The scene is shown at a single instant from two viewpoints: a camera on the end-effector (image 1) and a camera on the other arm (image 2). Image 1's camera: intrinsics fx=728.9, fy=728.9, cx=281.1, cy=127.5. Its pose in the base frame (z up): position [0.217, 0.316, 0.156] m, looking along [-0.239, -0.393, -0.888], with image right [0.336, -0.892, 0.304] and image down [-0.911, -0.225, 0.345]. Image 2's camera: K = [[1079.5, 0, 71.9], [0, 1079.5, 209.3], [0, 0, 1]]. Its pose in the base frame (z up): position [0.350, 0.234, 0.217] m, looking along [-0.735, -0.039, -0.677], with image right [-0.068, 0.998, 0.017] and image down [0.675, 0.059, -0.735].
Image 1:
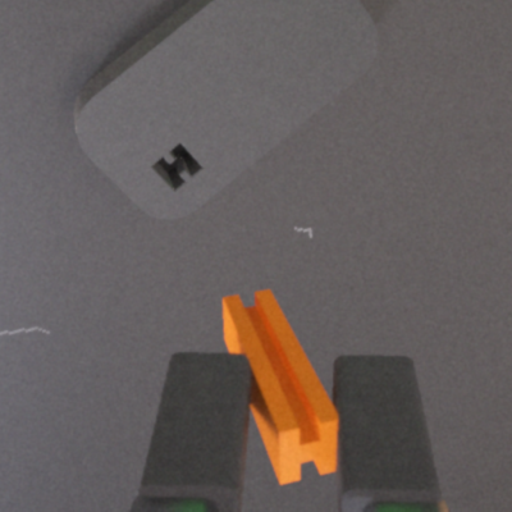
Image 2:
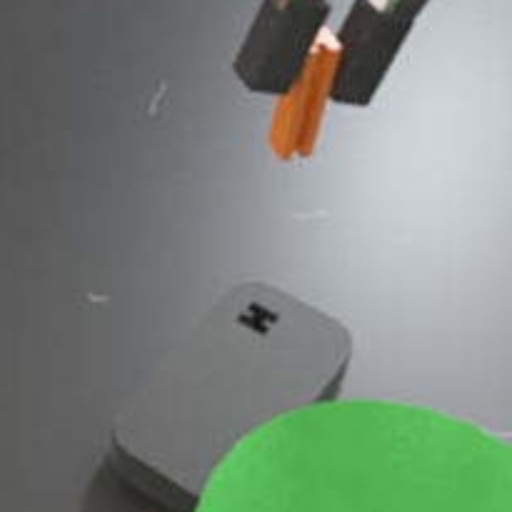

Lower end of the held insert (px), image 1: [247, 314]
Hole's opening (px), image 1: [177, 167]
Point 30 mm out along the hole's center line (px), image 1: [207, 232]
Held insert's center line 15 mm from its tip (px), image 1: [275, 375]
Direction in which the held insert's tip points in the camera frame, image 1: [-0.29, -0.30, 0.91]
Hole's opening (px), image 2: [258, 318]
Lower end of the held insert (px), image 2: [289, 148]
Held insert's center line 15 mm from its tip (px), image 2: [302, 95]
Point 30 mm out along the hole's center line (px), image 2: [275, 233]
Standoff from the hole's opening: 55.6 mm
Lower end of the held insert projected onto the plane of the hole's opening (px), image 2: [255, 317]
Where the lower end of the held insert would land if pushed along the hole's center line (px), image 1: [180, 168]

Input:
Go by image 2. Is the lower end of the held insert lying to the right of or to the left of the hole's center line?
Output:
Left

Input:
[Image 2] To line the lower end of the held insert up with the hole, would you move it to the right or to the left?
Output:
Right

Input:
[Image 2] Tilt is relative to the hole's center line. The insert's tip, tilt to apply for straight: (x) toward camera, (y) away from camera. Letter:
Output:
x

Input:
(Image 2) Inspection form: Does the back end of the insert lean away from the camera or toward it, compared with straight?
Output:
The back end leans 2° toward the camera.

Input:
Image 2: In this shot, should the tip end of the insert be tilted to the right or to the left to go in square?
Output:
It should be tilted to the right.

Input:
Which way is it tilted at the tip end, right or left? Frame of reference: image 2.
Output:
left

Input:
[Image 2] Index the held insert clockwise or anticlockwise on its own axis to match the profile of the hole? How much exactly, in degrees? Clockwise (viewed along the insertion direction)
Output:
35° anticlockwise
